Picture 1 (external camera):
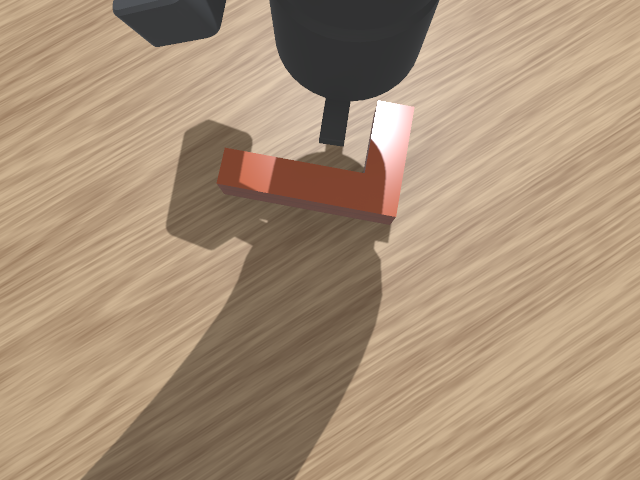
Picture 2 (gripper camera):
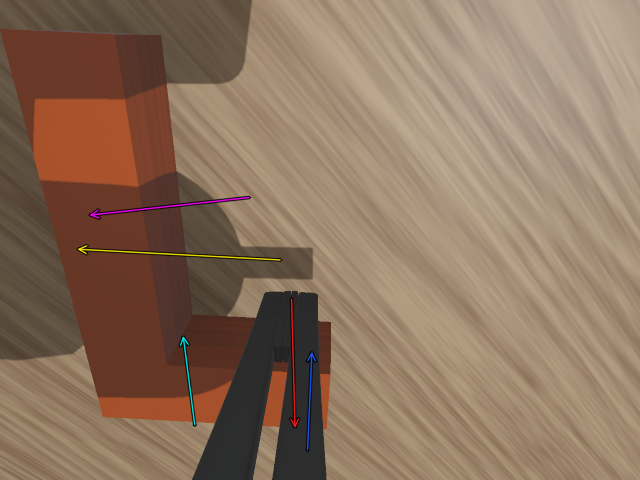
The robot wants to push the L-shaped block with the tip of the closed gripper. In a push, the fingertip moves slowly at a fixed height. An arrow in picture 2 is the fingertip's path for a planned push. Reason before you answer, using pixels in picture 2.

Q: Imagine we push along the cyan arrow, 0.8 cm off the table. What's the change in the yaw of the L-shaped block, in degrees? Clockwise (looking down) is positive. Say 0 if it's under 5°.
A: Center of mass: (171, 288)
Path: (194, 425) to (183, 337)
The line of the push goes through the center of mass.
That leaves almost no lever to turn it.
Answer: 0
